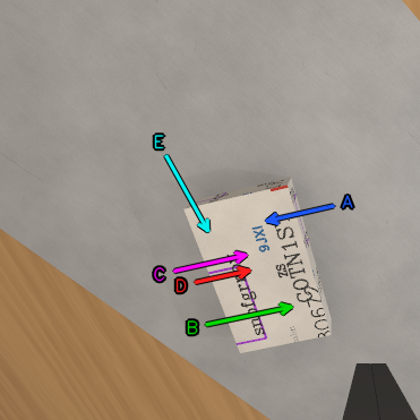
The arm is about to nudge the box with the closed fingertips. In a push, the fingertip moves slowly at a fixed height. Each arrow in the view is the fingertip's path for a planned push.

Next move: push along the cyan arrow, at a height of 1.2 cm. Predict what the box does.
It slides, and turns counterclockwise by about 10° (seen from above).
